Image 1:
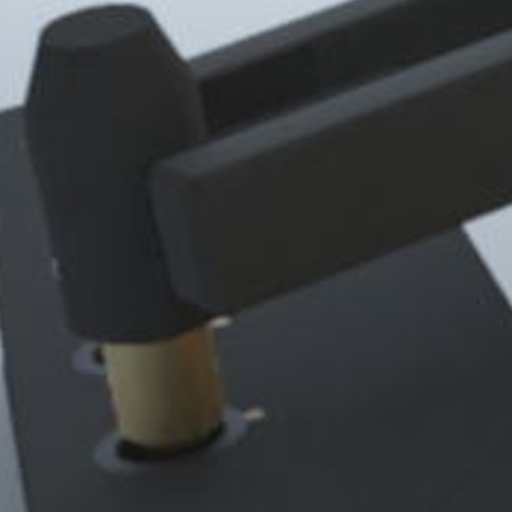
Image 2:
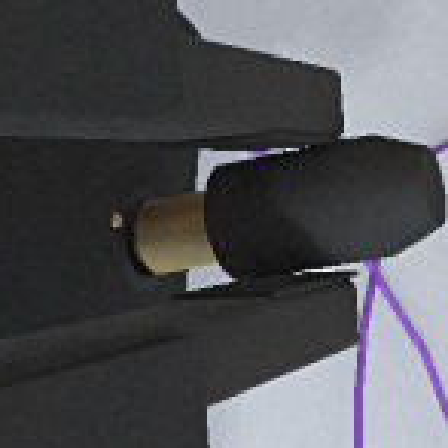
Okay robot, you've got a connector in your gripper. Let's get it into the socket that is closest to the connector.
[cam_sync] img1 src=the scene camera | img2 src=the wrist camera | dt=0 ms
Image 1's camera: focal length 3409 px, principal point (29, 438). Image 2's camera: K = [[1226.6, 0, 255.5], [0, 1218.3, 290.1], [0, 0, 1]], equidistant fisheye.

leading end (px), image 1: (174, 431)
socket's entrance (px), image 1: (170, 439)
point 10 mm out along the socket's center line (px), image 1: (147, 346)
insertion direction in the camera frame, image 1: [0.24, 0.90, 0.36]
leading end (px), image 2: (145, 239)
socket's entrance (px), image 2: (144, 238)
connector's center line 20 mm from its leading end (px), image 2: (271, 216)
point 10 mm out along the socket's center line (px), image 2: (206, 234)
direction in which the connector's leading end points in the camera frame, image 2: [-0.90, 0.14, 0.41]
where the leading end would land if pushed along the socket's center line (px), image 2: (142, 239)
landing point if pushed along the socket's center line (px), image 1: (176, 436)
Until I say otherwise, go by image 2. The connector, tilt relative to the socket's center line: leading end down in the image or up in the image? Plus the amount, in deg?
6 deg down
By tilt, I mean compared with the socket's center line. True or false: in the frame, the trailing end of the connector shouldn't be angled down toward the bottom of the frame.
False
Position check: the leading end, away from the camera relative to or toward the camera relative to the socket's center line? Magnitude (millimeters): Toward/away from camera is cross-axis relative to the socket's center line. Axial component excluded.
0.7 mm toward
